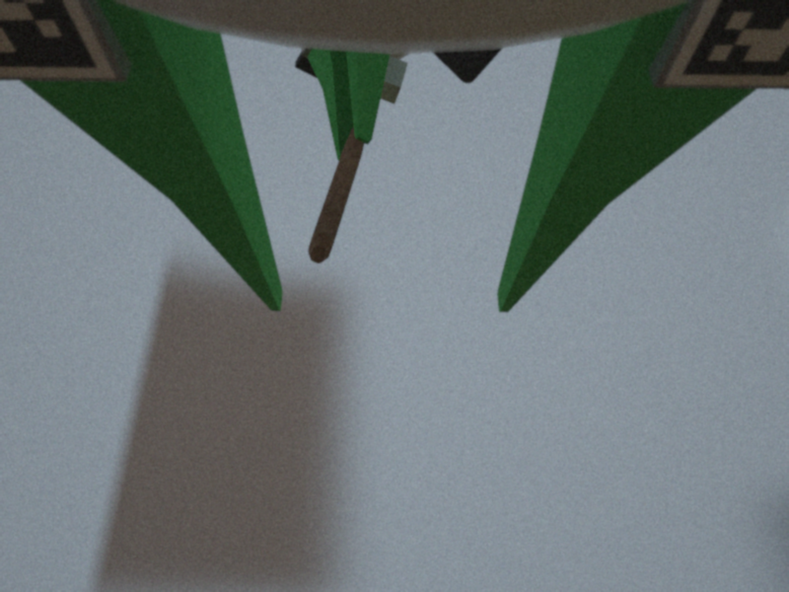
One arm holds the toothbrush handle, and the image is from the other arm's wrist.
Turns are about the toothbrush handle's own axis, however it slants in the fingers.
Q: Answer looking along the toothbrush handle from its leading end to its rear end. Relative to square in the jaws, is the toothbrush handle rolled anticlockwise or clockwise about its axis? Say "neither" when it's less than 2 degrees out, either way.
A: anticlockwise
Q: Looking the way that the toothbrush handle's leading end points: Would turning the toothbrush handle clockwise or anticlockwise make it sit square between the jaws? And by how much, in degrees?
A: anticlockwise, 15 degrees
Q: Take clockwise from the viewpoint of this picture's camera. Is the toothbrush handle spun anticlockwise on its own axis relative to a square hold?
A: yes
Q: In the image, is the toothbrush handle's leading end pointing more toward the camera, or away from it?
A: toward
